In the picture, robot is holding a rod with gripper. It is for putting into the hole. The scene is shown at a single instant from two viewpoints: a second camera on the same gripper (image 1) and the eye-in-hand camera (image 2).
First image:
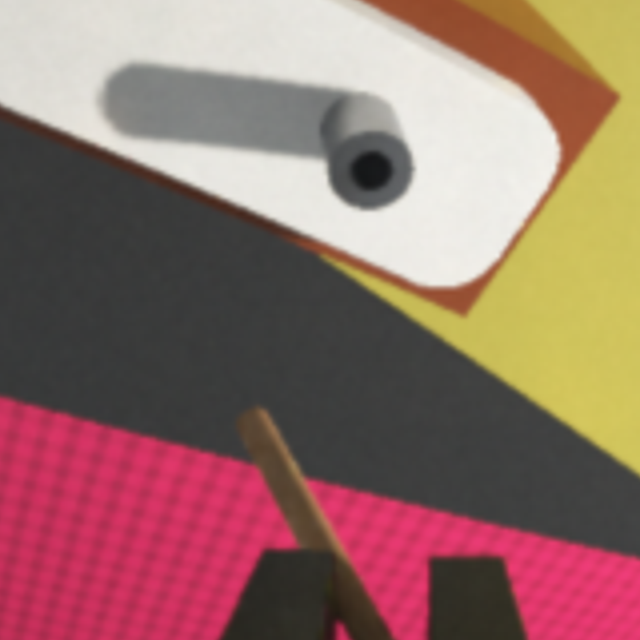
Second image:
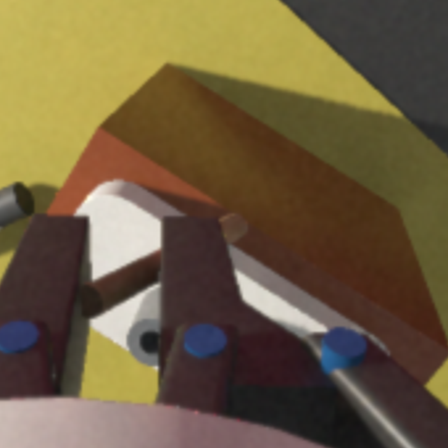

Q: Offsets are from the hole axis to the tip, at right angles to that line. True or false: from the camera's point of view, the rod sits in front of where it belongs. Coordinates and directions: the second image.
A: True
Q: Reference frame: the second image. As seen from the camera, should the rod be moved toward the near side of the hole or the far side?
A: far
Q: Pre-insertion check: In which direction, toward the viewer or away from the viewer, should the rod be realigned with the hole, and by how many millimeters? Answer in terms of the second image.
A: Away from the viewer, 35.0 mm
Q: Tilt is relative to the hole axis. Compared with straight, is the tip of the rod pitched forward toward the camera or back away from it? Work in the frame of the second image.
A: The tip is pitched back away from the camera.
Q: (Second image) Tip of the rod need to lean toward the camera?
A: Yes
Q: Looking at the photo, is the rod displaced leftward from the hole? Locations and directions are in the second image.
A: No
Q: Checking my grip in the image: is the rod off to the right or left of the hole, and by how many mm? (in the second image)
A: Right, 9.2 mm
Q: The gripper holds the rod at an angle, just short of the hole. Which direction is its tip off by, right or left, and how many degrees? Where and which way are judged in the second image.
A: Right, 20 degrees
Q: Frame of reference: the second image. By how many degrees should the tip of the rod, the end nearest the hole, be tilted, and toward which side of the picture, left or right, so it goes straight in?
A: 20° to the left
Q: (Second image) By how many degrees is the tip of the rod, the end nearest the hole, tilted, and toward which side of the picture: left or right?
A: 20° to the right
